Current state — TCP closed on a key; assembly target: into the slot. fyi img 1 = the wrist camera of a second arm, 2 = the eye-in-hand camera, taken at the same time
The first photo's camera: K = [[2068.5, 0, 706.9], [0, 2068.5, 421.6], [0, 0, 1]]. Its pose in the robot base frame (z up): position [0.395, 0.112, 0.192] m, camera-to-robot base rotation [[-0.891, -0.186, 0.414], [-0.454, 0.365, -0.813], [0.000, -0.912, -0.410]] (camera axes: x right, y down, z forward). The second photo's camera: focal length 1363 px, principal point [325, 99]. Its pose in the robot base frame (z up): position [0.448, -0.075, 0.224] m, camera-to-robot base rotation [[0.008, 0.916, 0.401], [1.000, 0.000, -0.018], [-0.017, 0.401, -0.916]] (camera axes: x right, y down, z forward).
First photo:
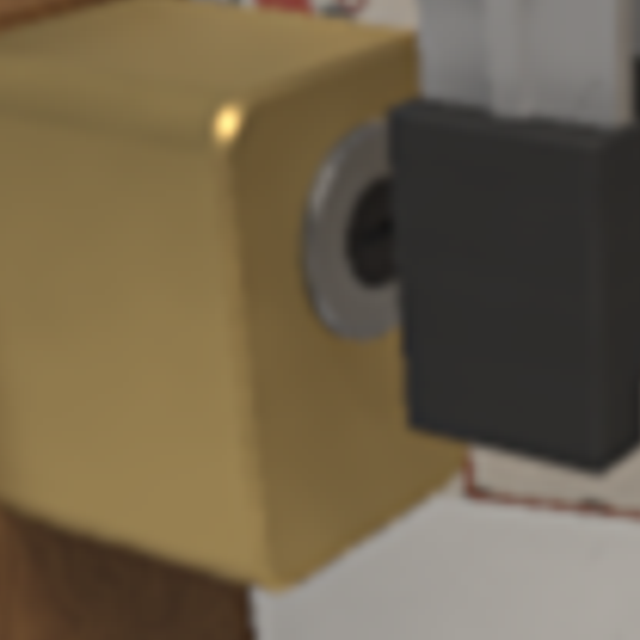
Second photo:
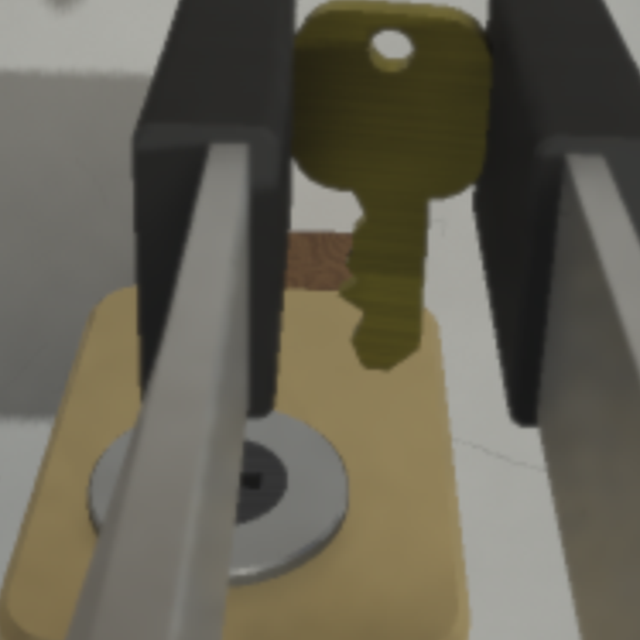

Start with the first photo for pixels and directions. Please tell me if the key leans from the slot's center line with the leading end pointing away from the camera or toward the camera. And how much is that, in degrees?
0 degrees
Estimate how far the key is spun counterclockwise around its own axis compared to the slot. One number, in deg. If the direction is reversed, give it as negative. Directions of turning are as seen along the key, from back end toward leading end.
-8
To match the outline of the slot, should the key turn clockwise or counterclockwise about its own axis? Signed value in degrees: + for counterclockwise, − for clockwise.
+8
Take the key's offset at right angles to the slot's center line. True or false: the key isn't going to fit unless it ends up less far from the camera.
False
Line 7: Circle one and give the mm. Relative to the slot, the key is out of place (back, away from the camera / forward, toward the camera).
Forward, toward the camera, 14.5 mm
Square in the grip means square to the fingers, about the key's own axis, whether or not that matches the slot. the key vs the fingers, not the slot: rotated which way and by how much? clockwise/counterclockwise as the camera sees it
clockwise, 8°
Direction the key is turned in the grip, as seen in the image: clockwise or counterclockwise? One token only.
clockwise
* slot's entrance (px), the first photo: [381, 232]
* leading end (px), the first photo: [402, 294]
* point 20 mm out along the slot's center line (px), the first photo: [514, 259]
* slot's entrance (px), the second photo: [219, 479]
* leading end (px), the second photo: [377, 363]
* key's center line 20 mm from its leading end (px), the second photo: [385, 188]
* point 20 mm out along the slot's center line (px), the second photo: [218, 319]
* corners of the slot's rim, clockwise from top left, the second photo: [178, 470], [262, 473], [260, 489], [175, 486]
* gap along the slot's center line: 15.2 mm
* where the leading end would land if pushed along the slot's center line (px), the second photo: [371, 483]
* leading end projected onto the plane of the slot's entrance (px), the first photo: [299, 273]
